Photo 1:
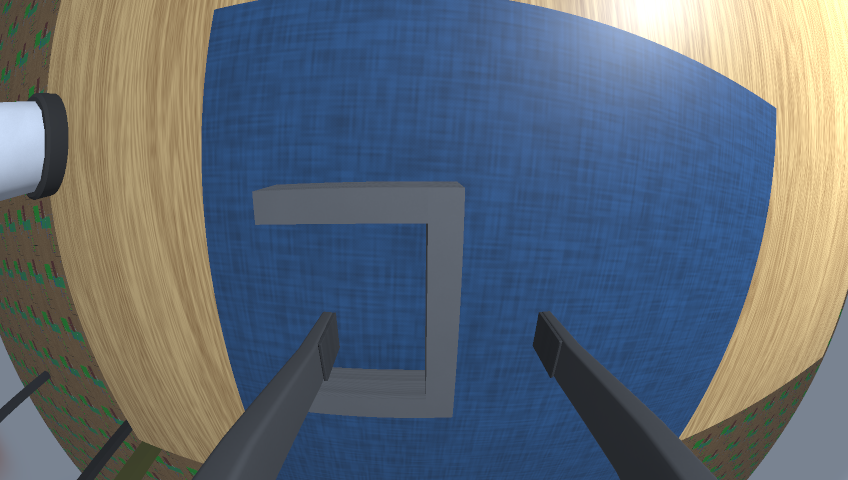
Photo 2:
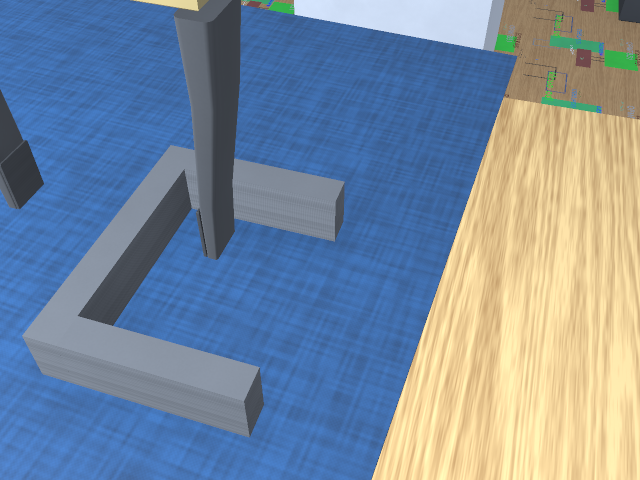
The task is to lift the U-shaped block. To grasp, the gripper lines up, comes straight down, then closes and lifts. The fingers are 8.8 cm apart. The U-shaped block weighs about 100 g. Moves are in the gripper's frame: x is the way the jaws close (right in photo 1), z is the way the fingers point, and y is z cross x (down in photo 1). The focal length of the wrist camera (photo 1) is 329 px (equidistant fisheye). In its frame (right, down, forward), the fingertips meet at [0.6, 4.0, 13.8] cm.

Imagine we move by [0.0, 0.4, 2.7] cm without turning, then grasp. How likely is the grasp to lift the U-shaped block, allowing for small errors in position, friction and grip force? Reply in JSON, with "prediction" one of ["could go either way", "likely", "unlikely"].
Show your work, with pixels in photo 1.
Open fingertips: [349, 309] and [517, 309]
Their height above the table: 1.0 cm
Way in: clear.
The fingers overlap it by 1.7 cm from their tips.
Width at the pads: 1.4 cm
Once gripped, the pads press on it head-on.
Weight: about 100 g
Center of mass: [390, 311], 2.5 cm horizontally from the middle of where it's gripped
The pads can hold that.
Answer: {"prediction": "likely"}
